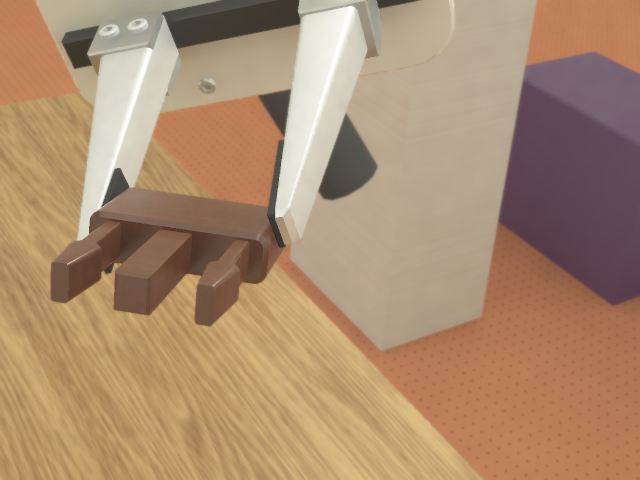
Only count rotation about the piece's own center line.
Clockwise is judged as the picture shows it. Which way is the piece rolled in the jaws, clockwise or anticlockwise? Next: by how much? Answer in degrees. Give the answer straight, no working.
17 degrees clockwise
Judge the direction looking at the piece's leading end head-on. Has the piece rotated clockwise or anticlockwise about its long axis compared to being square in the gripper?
clockwise
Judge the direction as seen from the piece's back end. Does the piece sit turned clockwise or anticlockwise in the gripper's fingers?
anticlockwise
